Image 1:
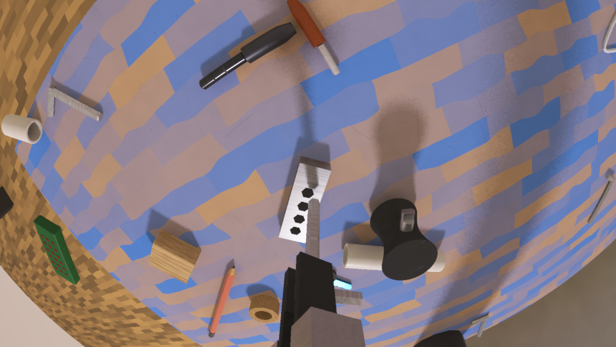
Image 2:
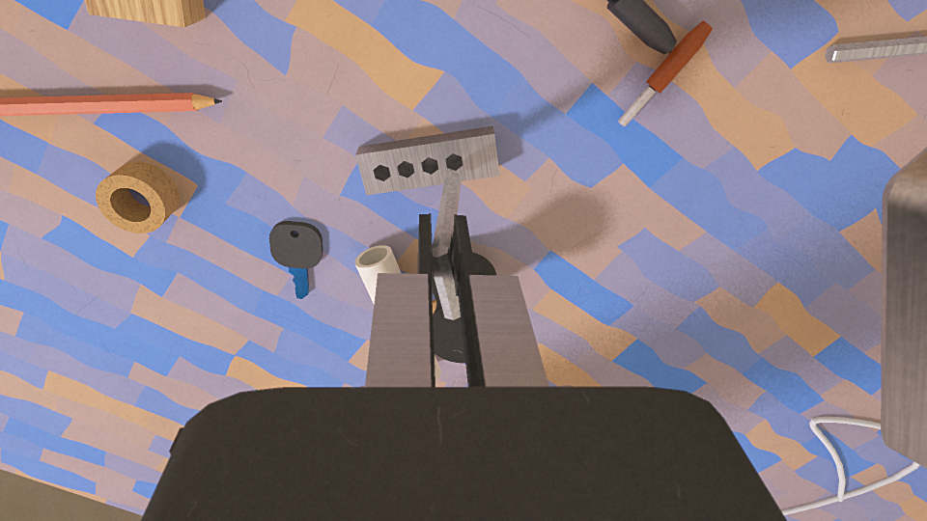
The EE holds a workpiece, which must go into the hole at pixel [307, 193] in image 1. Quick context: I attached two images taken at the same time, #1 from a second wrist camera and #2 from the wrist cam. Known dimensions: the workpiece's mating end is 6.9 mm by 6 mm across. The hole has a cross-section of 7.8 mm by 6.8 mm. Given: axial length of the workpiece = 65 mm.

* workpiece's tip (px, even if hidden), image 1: (314, 202)
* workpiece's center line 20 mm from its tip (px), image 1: (313, 225)
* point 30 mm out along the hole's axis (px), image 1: (306, 225)
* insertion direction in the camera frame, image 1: [0.02, -0.47, 0.88]
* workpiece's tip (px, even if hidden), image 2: (453, 178)
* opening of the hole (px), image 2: (454, 162)
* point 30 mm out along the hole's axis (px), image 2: (454, 194)
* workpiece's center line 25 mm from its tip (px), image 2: (448, 206)
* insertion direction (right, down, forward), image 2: [-0.02, -0.54, 0.84]
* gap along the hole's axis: 6.3 mm
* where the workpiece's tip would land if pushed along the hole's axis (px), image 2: (453, 172)
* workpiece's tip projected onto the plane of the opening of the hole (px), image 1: (314, 196)
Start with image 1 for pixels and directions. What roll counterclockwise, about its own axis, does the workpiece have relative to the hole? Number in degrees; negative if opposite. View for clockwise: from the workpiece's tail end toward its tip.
+2
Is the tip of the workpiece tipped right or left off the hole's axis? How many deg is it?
1° right
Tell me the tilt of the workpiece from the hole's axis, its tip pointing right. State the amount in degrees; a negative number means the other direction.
+1
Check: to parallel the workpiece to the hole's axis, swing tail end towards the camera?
yes
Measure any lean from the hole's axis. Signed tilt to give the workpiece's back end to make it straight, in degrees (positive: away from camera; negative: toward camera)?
-4°
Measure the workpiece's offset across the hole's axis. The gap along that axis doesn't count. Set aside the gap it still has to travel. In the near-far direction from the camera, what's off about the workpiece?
It's too far from the camera.
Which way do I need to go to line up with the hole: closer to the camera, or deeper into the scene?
Closer to the camera.
